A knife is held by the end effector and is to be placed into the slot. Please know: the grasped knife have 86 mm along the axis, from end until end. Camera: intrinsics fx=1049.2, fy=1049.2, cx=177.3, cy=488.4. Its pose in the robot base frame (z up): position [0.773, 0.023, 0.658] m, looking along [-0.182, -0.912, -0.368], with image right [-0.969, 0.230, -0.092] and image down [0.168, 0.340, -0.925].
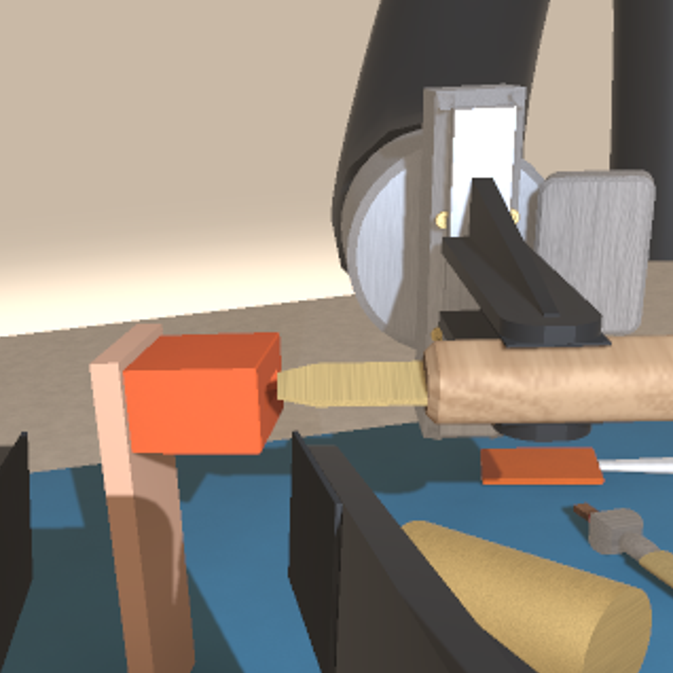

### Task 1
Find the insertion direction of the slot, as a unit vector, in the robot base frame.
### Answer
[0.88, -0.47, 0.00]
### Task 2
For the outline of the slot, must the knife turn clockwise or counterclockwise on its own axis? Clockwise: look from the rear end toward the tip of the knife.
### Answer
Clockwise
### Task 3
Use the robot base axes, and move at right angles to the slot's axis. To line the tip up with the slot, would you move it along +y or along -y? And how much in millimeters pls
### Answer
-y, 6.6 mm
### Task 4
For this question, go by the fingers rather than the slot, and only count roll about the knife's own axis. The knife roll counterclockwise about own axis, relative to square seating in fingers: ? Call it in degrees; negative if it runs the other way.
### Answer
19
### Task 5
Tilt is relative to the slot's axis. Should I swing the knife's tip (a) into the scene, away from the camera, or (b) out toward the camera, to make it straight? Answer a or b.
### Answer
a
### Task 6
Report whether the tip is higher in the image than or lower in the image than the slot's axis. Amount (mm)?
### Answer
Higher, 0.9 mm
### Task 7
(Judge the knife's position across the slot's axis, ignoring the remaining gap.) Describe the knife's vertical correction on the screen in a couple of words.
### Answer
Move it down
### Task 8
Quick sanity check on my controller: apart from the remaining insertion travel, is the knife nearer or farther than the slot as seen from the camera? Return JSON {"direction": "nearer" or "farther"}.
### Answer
{"direction": "nearer"}
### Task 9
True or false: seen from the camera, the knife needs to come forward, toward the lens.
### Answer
False
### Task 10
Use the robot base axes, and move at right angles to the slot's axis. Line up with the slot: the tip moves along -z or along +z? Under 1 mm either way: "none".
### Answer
-z
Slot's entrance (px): (271, 390)
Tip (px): (277, 385)
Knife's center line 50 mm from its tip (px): (525, 380)
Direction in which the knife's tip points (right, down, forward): [-0.99, 0.01, 0.12]
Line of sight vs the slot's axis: 80 deg
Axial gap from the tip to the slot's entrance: 2.7 mm
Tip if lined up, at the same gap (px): (283, 389)
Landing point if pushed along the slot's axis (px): (264, 385)
